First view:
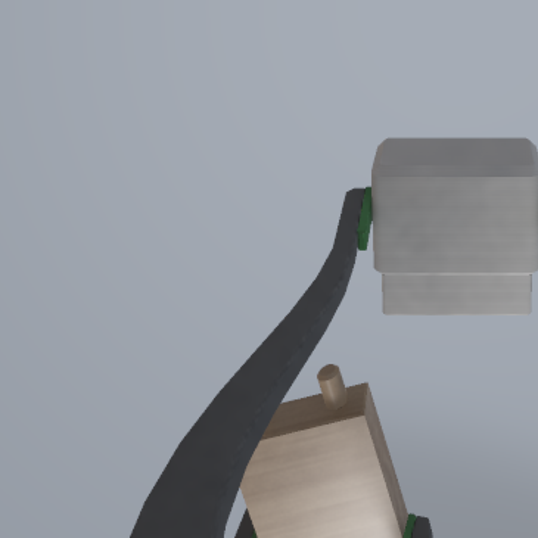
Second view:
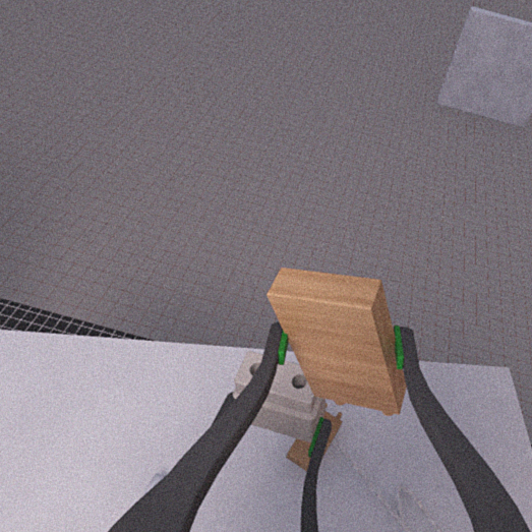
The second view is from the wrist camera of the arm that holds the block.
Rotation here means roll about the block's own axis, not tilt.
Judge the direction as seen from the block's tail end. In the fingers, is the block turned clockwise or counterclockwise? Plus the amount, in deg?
Clockwise, 17°
